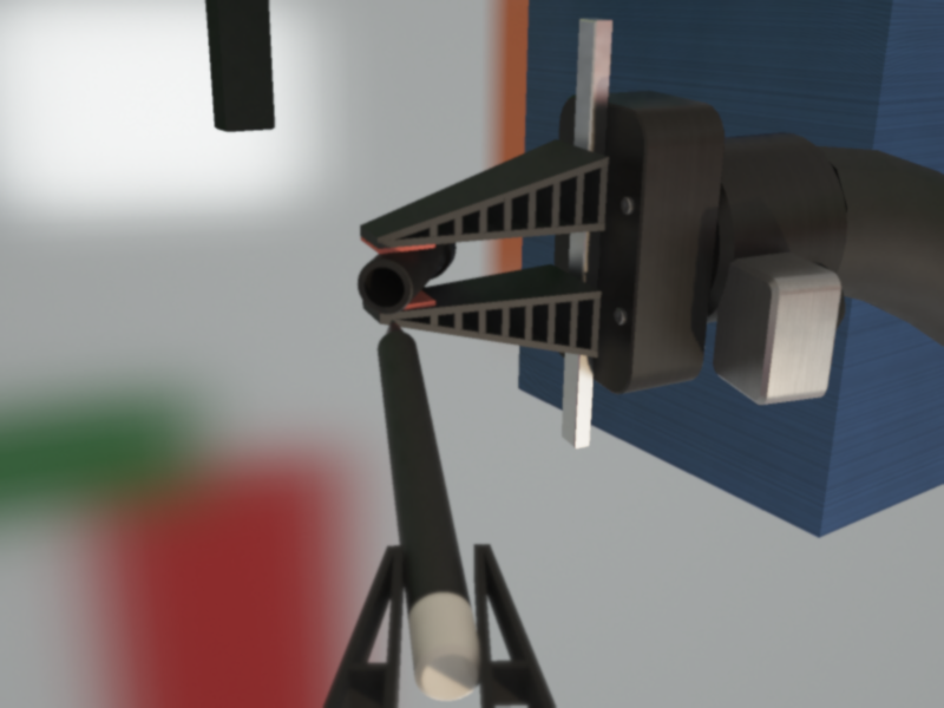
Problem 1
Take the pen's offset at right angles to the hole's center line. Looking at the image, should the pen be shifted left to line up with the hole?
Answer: Yes
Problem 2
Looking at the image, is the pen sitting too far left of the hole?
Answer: No
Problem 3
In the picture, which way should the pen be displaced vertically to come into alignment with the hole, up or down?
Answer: Up
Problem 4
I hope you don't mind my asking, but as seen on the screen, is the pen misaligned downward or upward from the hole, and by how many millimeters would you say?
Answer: Downward, 9 mm
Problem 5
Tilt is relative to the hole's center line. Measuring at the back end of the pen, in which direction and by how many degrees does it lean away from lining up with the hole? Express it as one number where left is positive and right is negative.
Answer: -21°
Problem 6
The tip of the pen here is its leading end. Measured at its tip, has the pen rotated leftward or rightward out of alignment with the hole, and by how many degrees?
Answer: Leftward, 21°
